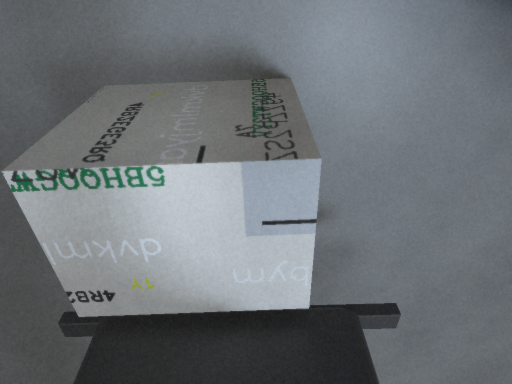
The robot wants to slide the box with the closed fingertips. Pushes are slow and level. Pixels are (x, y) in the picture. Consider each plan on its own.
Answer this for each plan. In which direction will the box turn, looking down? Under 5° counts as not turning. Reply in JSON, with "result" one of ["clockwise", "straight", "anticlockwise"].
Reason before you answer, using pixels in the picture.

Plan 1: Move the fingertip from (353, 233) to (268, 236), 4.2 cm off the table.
Center of mass: (196, 185)
Looking along the push, its line passes 1.9 cm left of the center of mass.
Pushing on the left turns it clockwise.
Answer: {"result": "clockwise"}

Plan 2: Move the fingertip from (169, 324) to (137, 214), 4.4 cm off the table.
Center of mass: (196, 185)
Looking along the push, its line passes 2.0 cm left of the center of mass.
Pushing on the left turns it clockwise.
Answer: {"result": "clockwise"}
